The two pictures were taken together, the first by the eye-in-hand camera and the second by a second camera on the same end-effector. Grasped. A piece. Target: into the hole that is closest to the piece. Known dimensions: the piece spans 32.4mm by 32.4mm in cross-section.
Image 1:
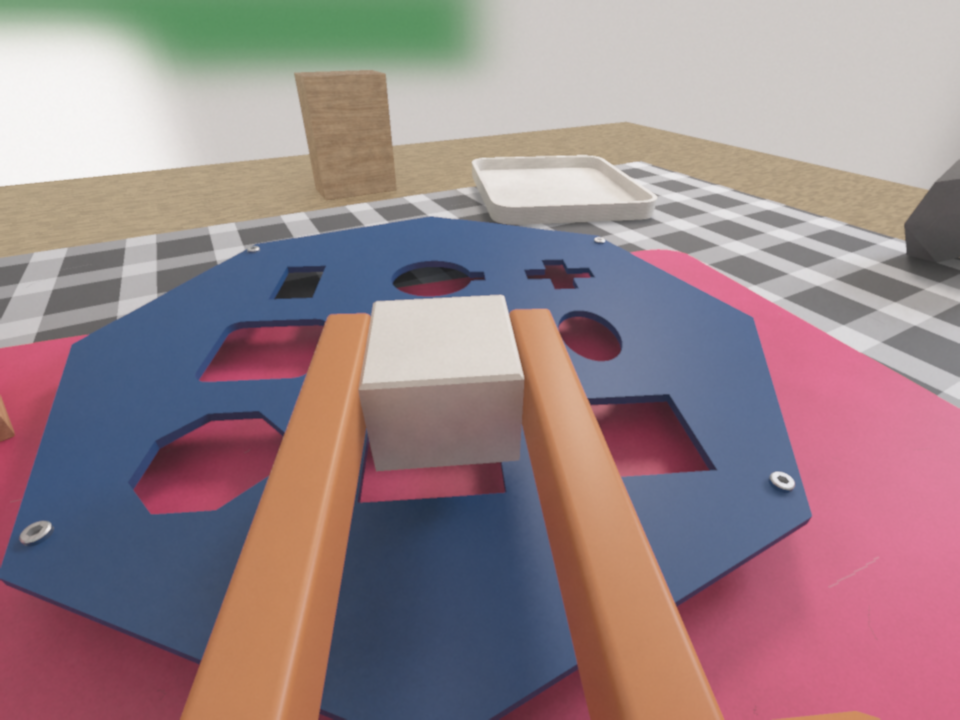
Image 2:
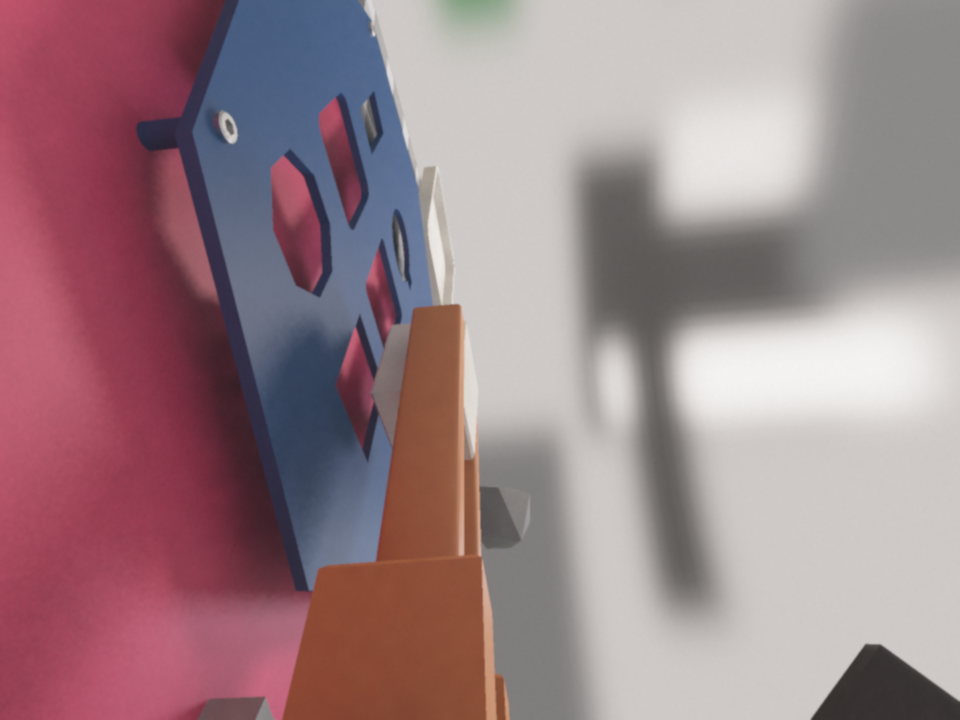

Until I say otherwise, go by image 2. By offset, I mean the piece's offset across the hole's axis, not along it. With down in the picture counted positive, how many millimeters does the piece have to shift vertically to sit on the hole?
-3 mm
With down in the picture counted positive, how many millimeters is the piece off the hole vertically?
3 mm
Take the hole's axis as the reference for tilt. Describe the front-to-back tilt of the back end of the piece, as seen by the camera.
Leaning toward the camera
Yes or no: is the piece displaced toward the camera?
No
